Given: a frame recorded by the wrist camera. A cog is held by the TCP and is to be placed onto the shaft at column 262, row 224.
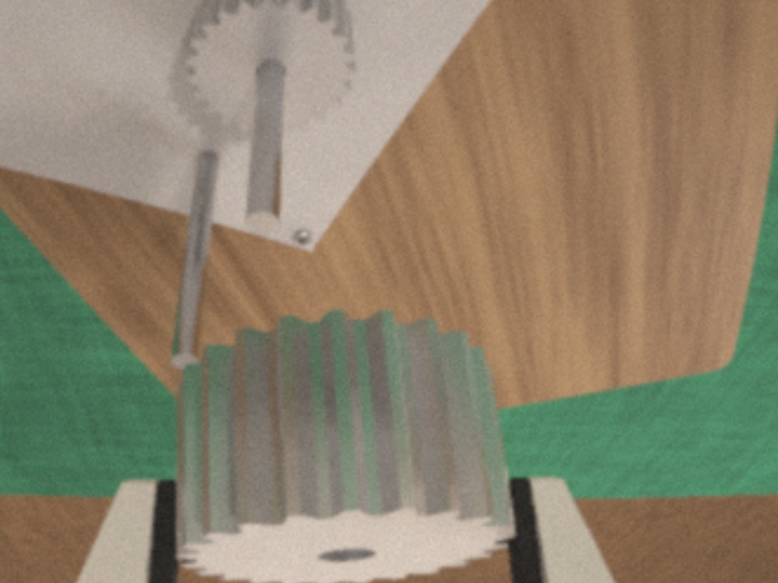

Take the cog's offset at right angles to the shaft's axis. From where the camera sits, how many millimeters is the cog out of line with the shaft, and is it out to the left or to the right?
10.2 mm, to the right
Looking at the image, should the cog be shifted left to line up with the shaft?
Yes
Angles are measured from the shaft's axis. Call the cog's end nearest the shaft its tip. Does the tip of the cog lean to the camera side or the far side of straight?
It leans to the camera side, by 8°.
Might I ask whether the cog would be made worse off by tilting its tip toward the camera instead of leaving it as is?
Yes
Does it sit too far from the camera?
No.
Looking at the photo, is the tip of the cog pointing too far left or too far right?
It's pointing too far left.
